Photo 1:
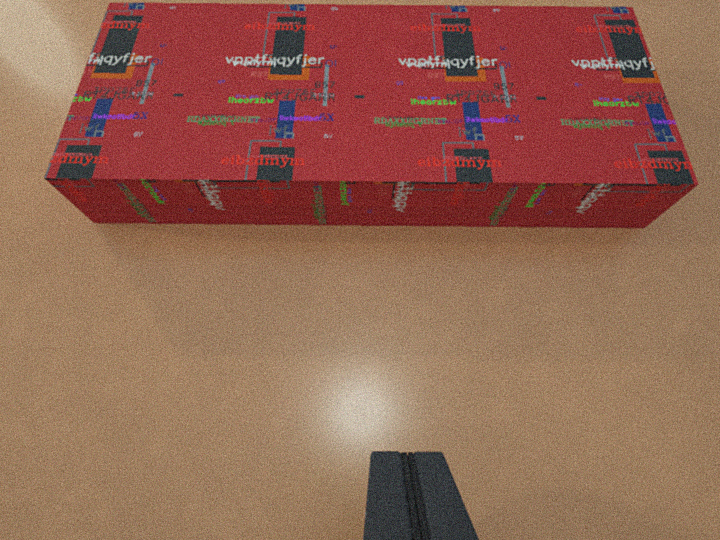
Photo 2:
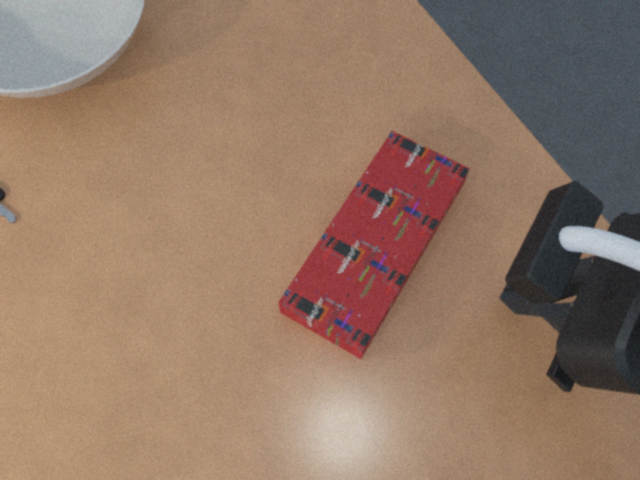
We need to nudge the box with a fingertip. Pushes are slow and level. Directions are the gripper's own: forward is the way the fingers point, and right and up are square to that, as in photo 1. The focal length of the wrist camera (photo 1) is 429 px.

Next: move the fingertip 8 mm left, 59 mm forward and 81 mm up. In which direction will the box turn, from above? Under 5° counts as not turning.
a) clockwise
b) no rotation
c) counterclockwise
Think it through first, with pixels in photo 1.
The push goes from [405, 493] to [367, 125].
In photo 1, it goes mostly up.
The center of mass is at [369, 112]. Projected to the push's height, it's at [370, 107].
The push's line passes through the center of mass.
Pushing up, through the center of mass, slides it with almost no turn.
Answer: b
